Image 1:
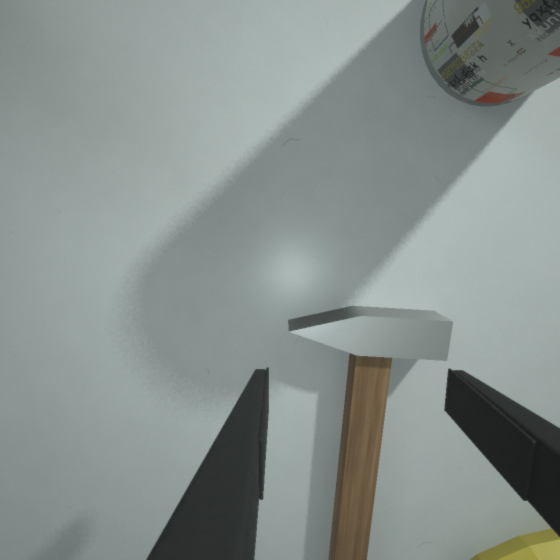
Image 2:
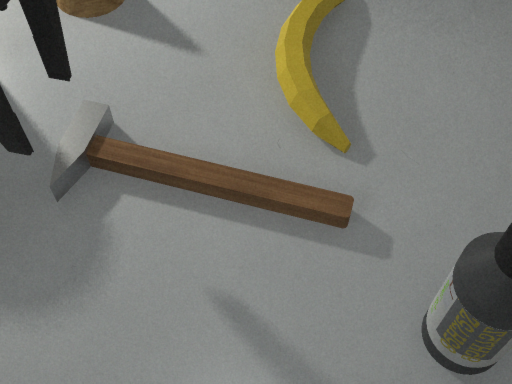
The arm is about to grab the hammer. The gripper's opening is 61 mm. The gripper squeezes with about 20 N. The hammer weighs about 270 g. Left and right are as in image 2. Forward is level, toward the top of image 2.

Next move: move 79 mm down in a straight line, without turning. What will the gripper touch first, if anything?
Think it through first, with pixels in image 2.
Path of the gripper's tip: [41, 113] to [70, 179]
Height above the table: 78 mm to -1 mm
After 58 mm, a finger hits the hammer at [69, 129].
Answer: The hammer
